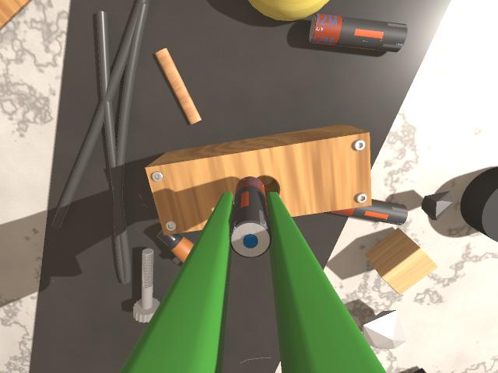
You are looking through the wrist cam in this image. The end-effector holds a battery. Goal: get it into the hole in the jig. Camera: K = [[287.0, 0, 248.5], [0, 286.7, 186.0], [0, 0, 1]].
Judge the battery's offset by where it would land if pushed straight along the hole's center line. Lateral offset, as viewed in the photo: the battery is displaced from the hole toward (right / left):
Left
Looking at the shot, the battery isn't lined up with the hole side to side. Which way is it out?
Left
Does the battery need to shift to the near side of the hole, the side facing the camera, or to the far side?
far
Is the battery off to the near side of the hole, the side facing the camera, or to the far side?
near
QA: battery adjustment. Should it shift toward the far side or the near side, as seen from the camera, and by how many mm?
Far side, 3.9 mm
